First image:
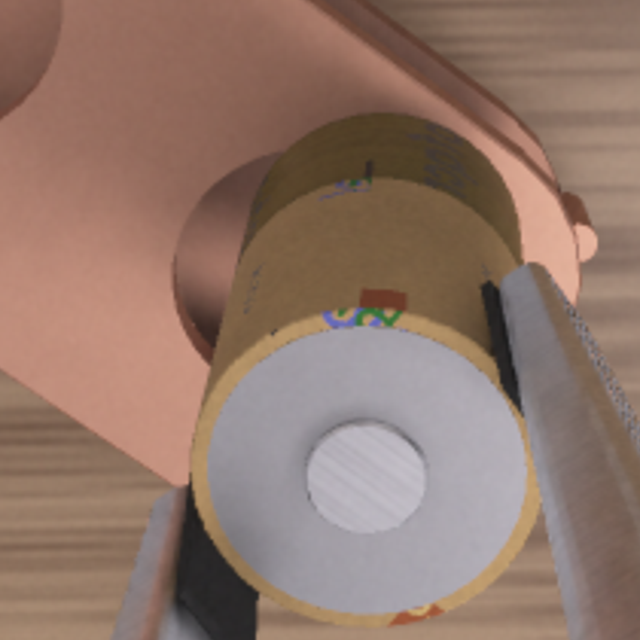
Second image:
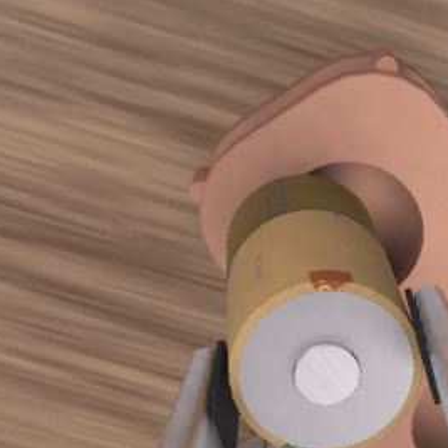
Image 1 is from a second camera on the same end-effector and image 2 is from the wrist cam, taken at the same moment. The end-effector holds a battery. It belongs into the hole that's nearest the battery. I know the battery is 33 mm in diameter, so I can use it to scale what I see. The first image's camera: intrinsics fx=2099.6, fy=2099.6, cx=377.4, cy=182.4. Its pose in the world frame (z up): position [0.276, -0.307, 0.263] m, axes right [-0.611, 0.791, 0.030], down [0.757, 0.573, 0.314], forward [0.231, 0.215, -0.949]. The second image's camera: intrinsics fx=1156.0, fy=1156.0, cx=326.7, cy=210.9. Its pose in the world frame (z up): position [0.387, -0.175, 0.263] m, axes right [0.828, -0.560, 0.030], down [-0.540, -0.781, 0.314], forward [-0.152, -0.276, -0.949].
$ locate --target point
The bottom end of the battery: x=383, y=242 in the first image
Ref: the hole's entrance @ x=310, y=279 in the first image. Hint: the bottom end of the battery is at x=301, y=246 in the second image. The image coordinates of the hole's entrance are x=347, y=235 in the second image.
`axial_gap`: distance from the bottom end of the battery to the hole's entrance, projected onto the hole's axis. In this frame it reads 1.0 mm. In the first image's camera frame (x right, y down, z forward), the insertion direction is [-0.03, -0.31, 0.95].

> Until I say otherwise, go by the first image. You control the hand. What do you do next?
Swing the battery's tail end 3° right, pivoting on its tip. Move the battery 9.1 mm left and 4.7 mm farther from the camera. Then guide it straight in.
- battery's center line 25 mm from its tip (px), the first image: x=377, y=323
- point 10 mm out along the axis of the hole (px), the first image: x=310, y=310
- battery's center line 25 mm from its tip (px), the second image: x=310, y=290
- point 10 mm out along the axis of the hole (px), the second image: x=349, y=251
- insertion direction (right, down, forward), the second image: [-0.03, -0.31, 0.95]
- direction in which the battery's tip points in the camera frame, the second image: [-0.09, -0.32, 0.94]
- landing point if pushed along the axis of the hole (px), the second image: x=301, y=244
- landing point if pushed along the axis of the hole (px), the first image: x=383, y=239
